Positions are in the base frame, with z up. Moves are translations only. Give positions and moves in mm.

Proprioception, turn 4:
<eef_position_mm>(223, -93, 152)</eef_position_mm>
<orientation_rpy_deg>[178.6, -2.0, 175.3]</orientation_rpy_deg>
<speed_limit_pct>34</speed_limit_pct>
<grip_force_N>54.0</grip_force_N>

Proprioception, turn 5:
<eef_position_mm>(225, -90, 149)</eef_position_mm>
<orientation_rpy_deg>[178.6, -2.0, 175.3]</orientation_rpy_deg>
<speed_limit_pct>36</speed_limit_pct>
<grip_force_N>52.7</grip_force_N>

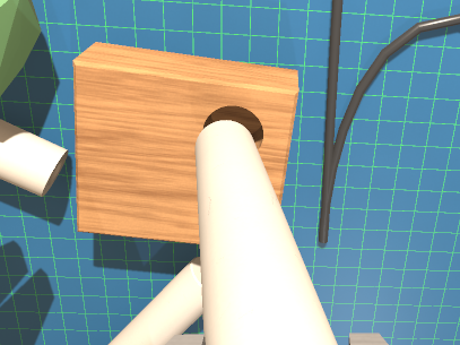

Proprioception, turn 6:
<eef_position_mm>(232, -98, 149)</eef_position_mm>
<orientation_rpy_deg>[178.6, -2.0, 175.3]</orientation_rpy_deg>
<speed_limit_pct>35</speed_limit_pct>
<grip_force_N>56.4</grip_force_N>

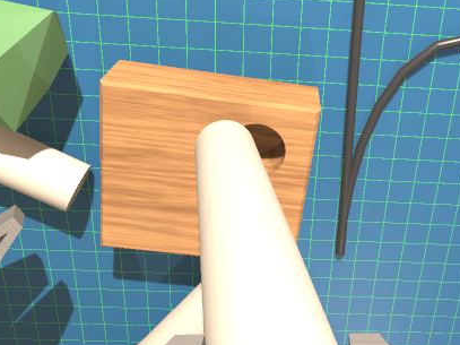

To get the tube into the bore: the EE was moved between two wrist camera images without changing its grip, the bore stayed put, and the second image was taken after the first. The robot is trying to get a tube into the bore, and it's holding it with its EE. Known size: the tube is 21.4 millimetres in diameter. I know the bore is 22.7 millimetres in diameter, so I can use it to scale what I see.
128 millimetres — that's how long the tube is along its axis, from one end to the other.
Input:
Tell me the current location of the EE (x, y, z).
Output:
(232, -98, 149)

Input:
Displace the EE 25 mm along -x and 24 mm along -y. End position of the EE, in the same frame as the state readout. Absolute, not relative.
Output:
(207, -122, 149)

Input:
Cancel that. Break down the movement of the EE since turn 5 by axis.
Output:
(7, -8, 0)
